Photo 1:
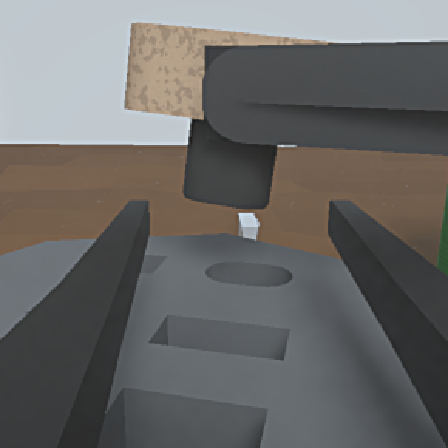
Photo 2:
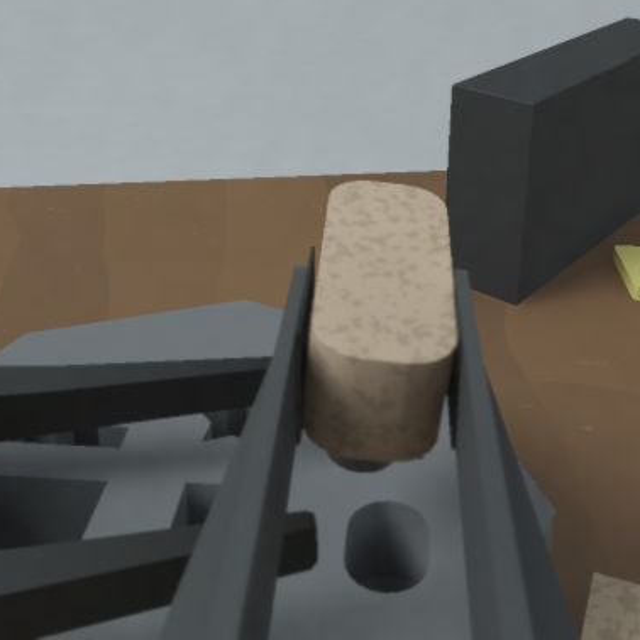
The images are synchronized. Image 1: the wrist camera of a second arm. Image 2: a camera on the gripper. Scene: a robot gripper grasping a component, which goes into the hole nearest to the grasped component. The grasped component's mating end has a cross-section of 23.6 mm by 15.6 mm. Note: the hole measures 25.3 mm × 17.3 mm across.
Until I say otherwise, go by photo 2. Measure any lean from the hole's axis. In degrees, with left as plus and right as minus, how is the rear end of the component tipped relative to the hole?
-5.4°
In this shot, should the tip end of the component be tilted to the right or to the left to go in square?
It should be tilted to the right.
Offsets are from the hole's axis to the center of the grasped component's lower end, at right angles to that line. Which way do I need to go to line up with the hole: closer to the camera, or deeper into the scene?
Closer to the camera.
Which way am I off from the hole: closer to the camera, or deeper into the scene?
Deeper into the scene.
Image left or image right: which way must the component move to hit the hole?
Image right
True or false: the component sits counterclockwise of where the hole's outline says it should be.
True.
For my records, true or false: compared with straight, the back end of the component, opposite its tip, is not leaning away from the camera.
True
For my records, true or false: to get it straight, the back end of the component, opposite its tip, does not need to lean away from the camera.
False
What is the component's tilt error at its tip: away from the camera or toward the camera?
The tip is off by 5.7° away from the camera.
